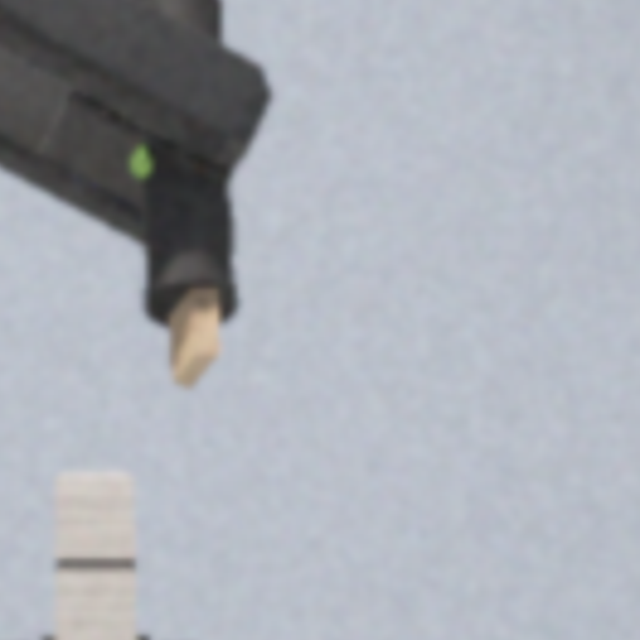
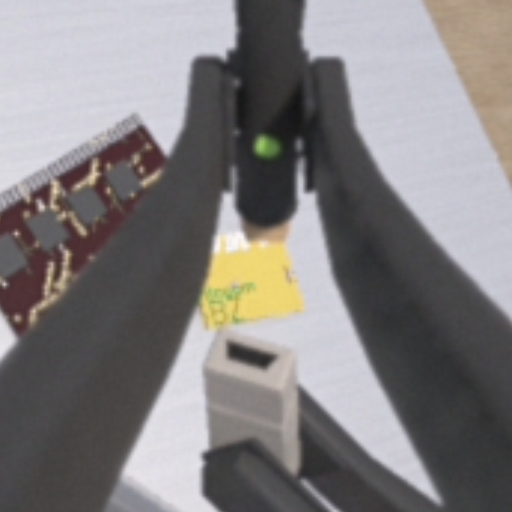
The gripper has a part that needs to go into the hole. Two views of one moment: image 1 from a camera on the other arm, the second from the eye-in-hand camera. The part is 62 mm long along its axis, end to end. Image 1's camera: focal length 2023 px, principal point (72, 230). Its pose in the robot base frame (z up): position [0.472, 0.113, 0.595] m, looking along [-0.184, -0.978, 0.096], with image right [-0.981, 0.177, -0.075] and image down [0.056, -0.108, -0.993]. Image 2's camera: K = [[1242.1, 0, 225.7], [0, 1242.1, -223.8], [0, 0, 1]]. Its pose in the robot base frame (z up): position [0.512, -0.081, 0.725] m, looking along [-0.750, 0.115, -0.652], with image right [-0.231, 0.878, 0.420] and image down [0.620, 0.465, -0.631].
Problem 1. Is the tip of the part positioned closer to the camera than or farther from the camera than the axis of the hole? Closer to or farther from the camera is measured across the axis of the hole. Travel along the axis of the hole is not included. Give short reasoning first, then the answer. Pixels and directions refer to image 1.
Image 1: leading end at (193, 371), hole at (94, 505)
Image 2: leading end at (265, 235), hole at (249, 356)
Let g be the gap along the axis, d the offset away from image 1's camera, and s the offset to the right in image 1
s ≈ 7.5 mm
In image 1 it looks 10.0 mm out along the axis: 0.88 g - 0.48 d + 0.01 s = 10.0
In image 2 it looks 2.6 mm across the axis (right is positive): -0.91 d + 0.42 s = 2.6
Solving: g = 11.6 mm, d = 0.6 mm
So: Farther
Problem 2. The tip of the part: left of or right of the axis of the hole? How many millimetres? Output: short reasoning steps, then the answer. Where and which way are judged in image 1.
Leading end at (193, 371), hole at (94, 505)
Gap along the axis ≈ 11.7 mm
Pushed straight in, it lands at (199, 507)
Its miss has a component of 105.2 px right
Scale that way ≈ 13.99 px/mm
Offset = 105.2 / 13.99 = 7.5 mm
So: Right, 7.5 mm
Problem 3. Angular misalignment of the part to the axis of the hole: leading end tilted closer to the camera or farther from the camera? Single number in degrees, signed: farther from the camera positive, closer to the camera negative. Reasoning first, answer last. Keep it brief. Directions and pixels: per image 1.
Leading end at (193, 371)
30 mm back along its center line: (181, 62)
If it were straight, that would be at (180, 71)
The difference has a component of 9.9 px closer to the camera
At about 7.86 px/mm, that's 9.9 / 7.86 = 1.3 mm
Its tail end leans asin(1.3 / 30) = 2° that way, so its leading end points farther from the camera
So: 2
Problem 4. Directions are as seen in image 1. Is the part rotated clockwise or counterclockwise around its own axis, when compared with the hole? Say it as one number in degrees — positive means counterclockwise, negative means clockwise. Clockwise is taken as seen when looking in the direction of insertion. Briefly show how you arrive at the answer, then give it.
Across its leading end, its midline runs from (182, 369) to (205, 373)
Matched to the hole, that would run from (181, 371) to (205, 371)
So it's rolled about 19° counterclockwise
So: 19
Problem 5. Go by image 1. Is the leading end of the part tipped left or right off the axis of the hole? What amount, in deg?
0°
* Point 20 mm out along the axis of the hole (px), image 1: (92, 279)
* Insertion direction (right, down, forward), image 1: [0.00, 0.80, -0.60]
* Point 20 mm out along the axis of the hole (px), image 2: (243, 238)
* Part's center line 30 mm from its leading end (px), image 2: (269, 42)
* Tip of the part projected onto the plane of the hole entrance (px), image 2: (267, 301)
